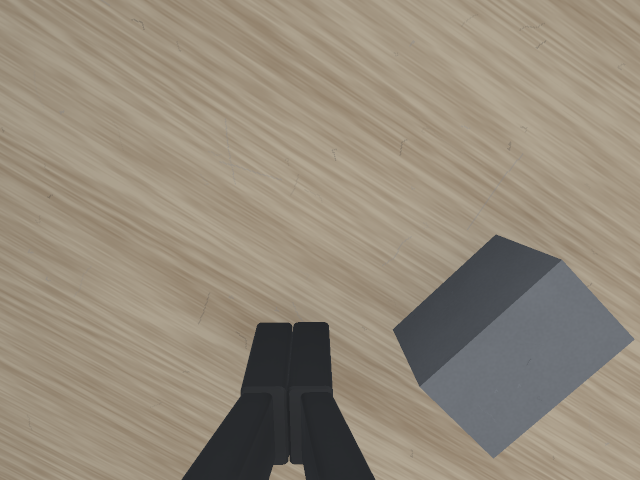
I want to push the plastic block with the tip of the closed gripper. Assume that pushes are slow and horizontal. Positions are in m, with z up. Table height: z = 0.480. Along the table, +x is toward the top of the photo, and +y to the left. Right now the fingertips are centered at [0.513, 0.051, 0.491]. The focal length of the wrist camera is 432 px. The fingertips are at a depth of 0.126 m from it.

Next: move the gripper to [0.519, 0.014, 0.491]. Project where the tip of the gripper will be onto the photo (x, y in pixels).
[422, 333]

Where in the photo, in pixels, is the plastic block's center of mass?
[494, 333]

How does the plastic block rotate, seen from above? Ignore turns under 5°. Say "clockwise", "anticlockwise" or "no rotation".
no rotation
